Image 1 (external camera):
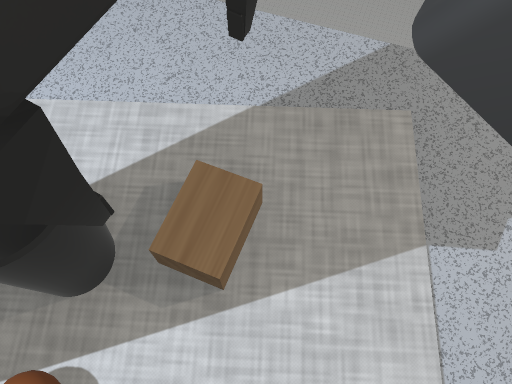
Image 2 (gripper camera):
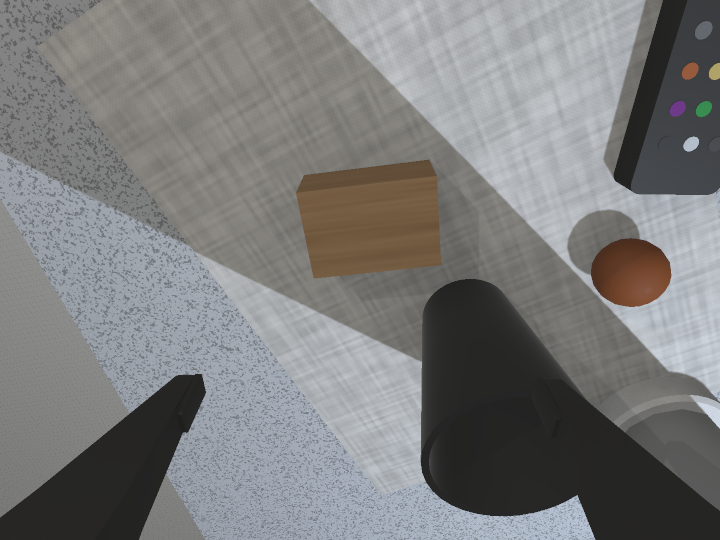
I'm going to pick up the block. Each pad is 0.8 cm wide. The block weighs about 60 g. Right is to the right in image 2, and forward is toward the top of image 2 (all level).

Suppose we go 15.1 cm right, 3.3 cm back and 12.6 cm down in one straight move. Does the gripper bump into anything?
Yes
